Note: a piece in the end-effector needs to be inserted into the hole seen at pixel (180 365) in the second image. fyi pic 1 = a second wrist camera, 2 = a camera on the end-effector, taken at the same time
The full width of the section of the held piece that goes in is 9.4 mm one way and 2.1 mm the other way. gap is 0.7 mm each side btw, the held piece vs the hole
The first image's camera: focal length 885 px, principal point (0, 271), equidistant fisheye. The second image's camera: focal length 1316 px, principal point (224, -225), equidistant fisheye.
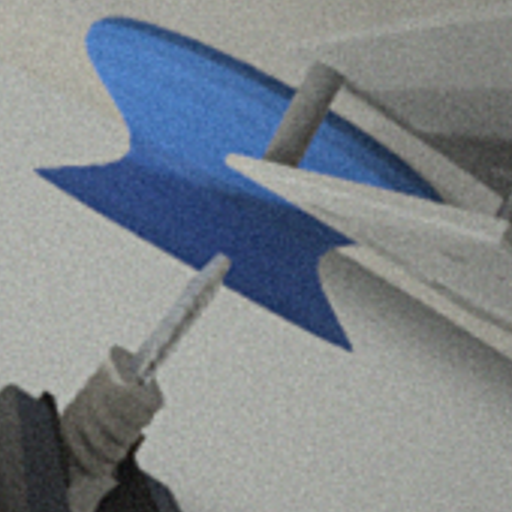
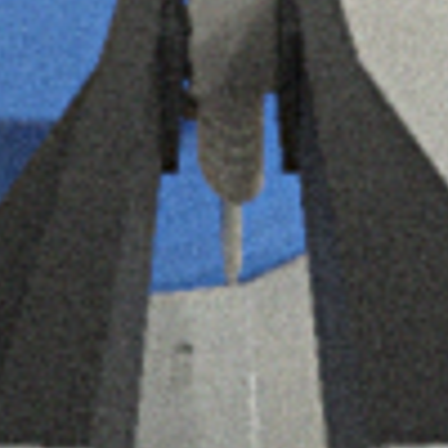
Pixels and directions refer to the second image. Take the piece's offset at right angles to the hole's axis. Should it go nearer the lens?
Yes
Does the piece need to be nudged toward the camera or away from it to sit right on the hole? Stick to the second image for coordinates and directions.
Toward it
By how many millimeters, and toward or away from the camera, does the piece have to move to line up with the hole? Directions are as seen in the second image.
1.6 mm toward the camera.
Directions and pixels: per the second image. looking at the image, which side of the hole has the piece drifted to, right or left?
right
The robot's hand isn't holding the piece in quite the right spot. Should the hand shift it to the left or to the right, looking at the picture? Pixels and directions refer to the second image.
It should shift it to the left.
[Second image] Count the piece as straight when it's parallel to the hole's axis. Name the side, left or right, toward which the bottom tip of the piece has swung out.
left
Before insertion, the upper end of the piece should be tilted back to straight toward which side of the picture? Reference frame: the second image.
Left
